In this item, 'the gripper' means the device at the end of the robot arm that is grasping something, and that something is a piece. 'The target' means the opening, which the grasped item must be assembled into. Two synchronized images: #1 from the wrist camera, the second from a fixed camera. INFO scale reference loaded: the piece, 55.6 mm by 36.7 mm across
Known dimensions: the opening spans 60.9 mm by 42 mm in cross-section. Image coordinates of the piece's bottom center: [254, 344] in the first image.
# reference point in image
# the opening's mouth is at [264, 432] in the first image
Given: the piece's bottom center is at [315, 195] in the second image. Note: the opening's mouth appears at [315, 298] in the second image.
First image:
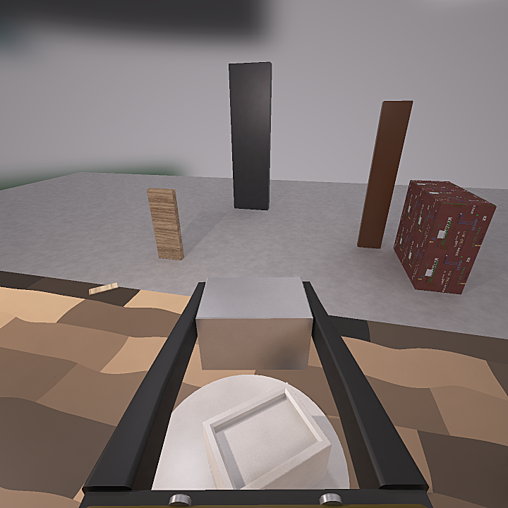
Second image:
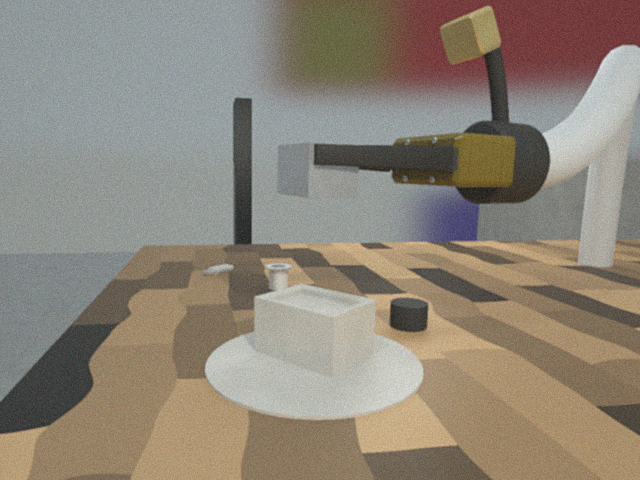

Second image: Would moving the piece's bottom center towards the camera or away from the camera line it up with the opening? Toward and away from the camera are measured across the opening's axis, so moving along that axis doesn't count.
Away
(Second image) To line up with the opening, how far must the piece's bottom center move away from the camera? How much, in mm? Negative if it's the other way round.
8.1
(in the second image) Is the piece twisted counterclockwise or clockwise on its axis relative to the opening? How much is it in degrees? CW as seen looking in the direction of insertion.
27° clockwise
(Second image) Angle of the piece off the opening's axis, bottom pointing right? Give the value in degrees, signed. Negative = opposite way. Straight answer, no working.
0
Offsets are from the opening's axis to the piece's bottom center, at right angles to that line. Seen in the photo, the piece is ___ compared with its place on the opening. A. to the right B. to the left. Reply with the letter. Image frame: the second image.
B
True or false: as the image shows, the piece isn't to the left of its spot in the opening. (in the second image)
False
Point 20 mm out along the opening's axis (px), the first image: [264, 414]
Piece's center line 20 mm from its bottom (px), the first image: [254, 318]
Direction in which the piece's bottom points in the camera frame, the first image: [0.01, 0.89, 0.45]
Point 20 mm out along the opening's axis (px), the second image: [315, 272]
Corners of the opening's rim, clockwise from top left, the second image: [266, 296], [301, 286], [364, 299], [331, 312]
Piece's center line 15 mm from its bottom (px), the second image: [315, 174]
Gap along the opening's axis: 77.6 mm
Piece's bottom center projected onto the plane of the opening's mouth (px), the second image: [313, 301]
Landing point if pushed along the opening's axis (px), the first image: [255, 425]
